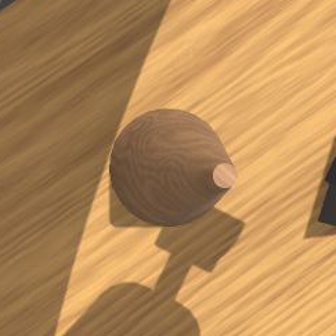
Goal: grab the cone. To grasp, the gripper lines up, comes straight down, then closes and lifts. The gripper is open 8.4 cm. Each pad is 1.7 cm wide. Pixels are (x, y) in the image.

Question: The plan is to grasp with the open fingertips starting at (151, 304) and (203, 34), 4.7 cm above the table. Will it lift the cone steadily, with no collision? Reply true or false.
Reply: true
